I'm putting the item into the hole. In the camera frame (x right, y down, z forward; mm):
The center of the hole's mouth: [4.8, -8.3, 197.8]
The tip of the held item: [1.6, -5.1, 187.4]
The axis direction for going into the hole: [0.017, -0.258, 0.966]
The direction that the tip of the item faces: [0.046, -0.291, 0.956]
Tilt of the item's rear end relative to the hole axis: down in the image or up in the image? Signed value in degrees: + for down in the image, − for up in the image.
2

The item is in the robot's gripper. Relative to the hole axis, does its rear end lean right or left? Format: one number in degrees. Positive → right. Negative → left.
-2

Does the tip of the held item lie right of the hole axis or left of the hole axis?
Left
